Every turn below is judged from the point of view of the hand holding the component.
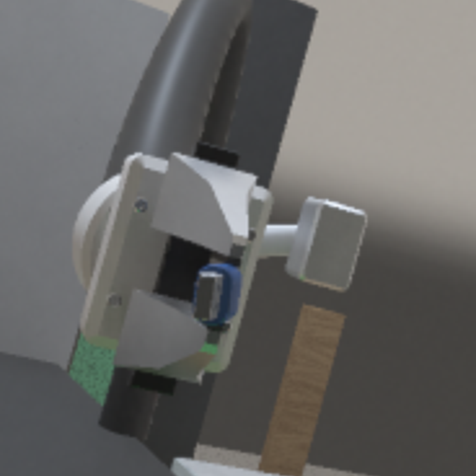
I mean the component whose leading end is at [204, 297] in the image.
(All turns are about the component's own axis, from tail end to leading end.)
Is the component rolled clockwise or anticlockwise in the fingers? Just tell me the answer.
Clockwise
